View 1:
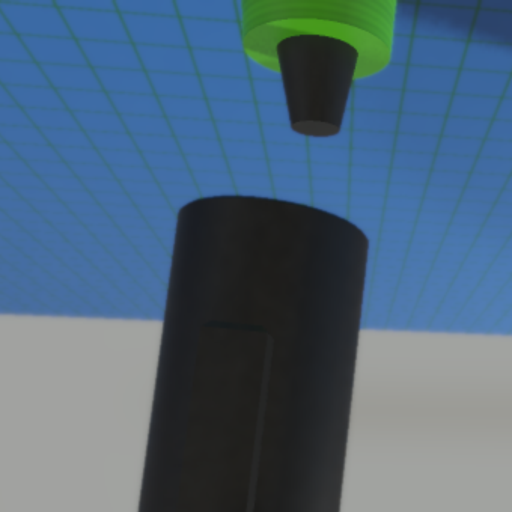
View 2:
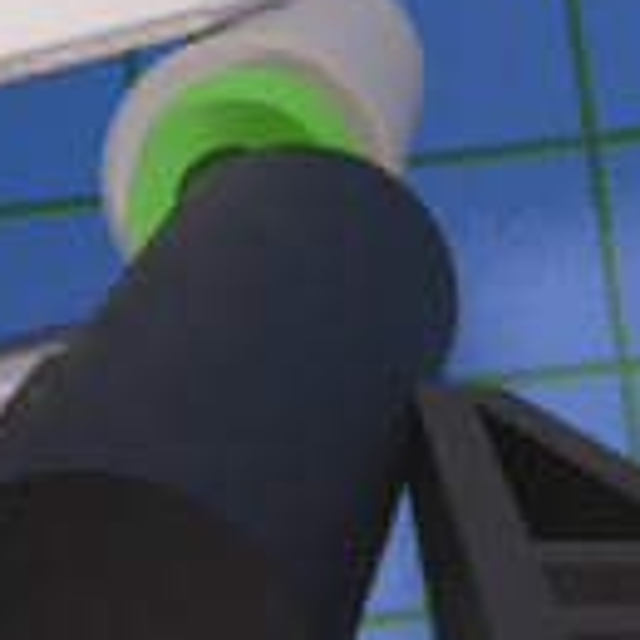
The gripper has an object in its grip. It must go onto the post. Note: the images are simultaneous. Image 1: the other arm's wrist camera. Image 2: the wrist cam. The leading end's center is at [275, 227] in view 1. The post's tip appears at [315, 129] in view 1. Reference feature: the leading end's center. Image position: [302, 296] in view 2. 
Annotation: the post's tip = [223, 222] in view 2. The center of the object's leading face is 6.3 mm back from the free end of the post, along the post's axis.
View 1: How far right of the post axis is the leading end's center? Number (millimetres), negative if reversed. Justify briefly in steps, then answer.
Leading end at [275, 227], post at [315, 129]
Gap along the axis ≈ 6.3 mm
Pushed straight on, it lands at [278, 143]
Its miss has a component of 36.9 px left
Scale that way ≈ 14.14 px/mm
Offset = 36.9 / 14.14 = 2.6 mm
So: -2.6

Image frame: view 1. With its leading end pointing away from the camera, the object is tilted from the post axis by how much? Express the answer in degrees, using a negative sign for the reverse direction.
5

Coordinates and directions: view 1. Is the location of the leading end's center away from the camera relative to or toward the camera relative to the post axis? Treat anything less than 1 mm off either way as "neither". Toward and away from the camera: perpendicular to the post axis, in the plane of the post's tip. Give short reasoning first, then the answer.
Leading end at [275, 227], post at [315, 129]
Gap along the axis ≈ 6.3 mm
Pushed straight on, it lands at [278, 143]
Its miss has a component of 16.8 px away from the camera
Scale that way ≈ 4.39 px/mm
Offset = 16.8 / 4.39 = 3.8 mm
So: Away
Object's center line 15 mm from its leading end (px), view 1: [251, 429]
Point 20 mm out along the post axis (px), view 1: [307, 414]
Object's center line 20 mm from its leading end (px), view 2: [227, 438]
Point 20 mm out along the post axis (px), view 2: [178, 298]
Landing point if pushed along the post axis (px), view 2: [311, 272]
